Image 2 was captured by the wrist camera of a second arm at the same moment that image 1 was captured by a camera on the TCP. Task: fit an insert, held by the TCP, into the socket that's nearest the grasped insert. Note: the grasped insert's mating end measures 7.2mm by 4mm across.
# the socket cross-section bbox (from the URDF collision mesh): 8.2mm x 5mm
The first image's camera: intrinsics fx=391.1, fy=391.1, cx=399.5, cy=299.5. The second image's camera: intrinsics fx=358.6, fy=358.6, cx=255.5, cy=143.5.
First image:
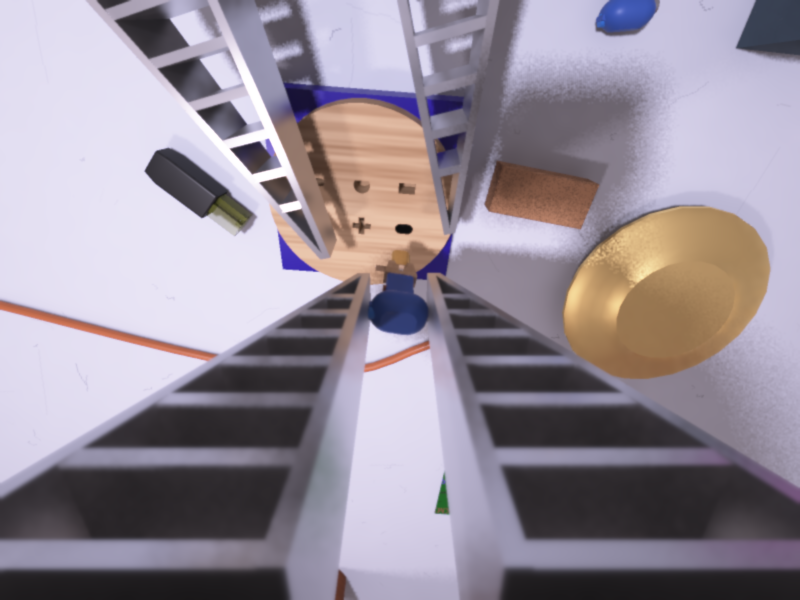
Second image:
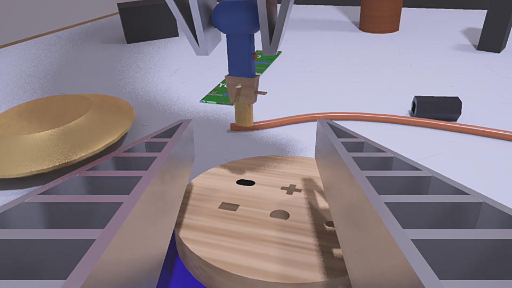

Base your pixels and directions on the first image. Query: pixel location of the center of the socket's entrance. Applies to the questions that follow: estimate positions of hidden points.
x=403, y=229
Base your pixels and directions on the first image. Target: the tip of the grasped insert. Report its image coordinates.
x=400, y=254
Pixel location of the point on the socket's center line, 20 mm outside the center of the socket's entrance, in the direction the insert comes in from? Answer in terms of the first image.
x=402, y=251
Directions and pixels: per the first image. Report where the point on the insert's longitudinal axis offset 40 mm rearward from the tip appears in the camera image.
x=398, y=315
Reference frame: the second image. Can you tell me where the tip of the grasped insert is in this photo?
x=244, y=124
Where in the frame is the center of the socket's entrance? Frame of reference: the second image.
x=245, y=182
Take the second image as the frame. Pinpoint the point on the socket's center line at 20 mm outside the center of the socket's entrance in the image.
x=244, y=137
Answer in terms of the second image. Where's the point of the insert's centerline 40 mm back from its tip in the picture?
x=239, y=12
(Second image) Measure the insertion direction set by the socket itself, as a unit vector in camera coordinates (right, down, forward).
[0.01, 0.92, 0.39]
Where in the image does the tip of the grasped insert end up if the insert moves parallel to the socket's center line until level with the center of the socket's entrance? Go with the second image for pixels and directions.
x=245, y=184
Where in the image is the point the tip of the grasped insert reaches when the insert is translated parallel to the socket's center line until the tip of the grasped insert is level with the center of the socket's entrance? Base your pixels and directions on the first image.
x=402, y=225
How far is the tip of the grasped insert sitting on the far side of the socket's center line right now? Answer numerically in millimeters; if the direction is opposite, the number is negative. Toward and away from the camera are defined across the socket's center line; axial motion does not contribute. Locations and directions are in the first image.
-1.8
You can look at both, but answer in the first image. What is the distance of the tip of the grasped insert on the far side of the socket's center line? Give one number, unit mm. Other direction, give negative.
-1.8
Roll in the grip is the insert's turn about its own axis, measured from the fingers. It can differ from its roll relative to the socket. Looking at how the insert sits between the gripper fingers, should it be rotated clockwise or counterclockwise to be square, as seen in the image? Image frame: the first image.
Counterclockwise
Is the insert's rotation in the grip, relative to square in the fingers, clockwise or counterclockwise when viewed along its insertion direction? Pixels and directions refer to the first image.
Clockwise
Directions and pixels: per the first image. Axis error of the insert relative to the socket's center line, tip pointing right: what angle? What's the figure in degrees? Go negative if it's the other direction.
-1
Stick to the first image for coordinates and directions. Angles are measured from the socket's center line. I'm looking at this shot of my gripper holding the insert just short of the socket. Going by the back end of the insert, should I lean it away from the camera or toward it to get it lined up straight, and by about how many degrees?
Away from the camera, 2°
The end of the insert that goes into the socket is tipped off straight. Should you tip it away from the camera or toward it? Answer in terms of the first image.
toward
